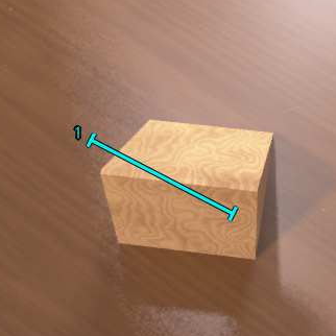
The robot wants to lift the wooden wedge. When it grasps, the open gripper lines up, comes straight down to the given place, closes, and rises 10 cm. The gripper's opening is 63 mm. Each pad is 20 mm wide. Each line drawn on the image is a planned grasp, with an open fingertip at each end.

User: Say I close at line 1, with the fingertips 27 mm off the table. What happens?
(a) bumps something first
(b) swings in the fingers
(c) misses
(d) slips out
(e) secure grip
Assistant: a
